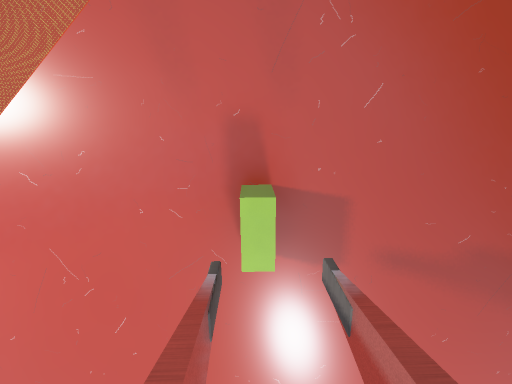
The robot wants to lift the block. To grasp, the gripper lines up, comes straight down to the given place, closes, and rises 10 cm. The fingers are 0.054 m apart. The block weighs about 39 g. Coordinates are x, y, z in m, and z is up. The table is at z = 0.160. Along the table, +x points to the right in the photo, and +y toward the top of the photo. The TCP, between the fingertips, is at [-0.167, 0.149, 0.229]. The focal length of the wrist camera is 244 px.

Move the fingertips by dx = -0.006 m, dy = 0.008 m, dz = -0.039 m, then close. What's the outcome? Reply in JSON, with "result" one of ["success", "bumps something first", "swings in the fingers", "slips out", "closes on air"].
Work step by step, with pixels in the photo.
Open fingertips: [219, 229] and [298, 227]
Their height above the table: 0.030 m
Way in: clear.
The fingers overlap it by 0.006 m from their tips.
Width at the pads: 0.022 m
Once gripped, the pads press on it head-on.
Weight: about 39 g
Center of mass: [257, 225], 0.003 m horizontally from the middle of where it's gripped
The pads can hold that.
Answer: {"result": "success"}

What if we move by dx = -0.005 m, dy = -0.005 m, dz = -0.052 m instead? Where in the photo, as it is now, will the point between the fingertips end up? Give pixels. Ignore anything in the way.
[259, 237]

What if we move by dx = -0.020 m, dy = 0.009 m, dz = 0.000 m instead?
[234, 256]

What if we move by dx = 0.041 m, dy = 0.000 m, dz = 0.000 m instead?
[347, 269]
